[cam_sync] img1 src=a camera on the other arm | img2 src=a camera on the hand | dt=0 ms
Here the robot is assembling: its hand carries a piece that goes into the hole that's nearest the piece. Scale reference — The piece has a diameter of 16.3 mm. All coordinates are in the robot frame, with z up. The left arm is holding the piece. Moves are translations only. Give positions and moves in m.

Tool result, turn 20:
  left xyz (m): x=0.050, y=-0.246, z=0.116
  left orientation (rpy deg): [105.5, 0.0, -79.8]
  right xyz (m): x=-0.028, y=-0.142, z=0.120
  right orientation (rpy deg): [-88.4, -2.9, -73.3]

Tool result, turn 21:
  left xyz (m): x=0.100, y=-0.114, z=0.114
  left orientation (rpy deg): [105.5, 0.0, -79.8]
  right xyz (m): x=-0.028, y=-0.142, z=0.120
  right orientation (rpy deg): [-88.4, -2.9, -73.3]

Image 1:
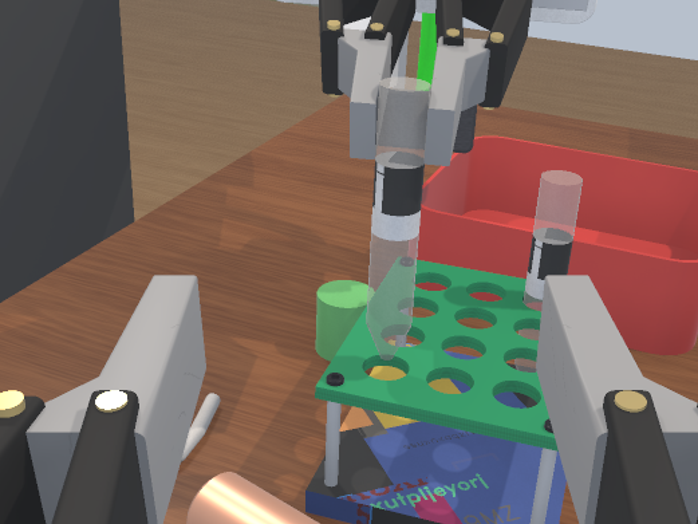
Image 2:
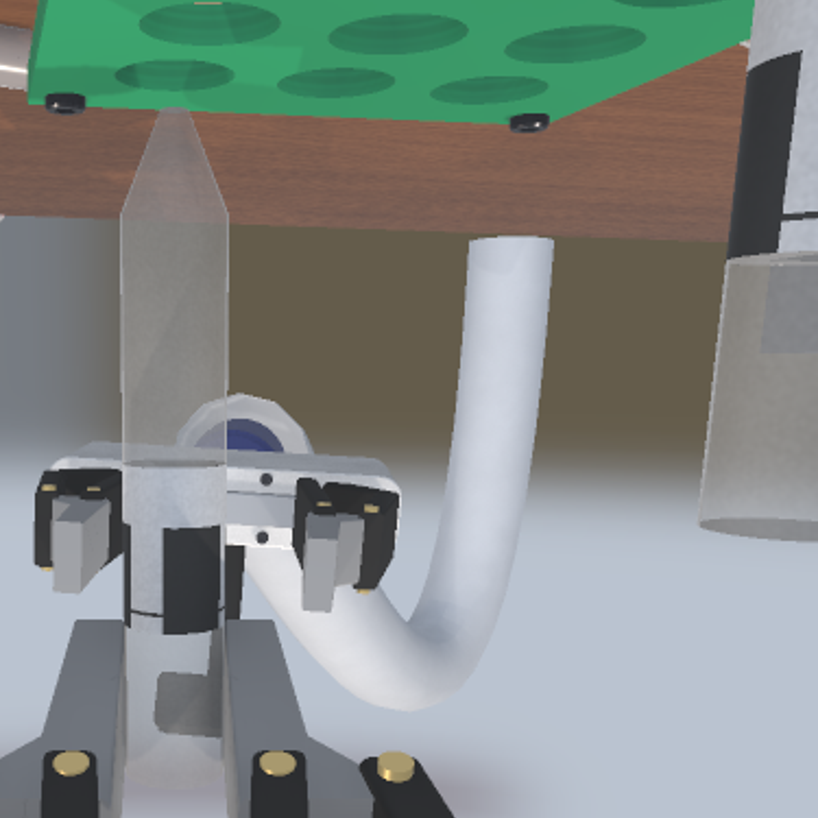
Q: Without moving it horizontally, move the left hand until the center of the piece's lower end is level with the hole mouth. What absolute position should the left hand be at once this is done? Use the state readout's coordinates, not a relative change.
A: x=0.100, y=-0.114, z=0.110
